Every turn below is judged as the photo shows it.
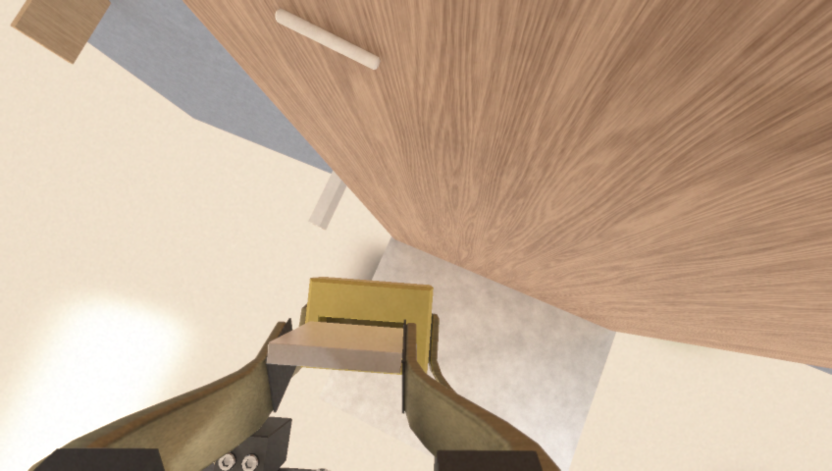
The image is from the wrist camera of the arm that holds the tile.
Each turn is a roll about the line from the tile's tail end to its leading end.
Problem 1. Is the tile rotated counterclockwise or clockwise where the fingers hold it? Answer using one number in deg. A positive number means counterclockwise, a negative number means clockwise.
-4
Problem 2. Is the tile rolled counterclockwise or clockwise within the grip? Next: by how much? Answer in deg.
clockwise, 4°
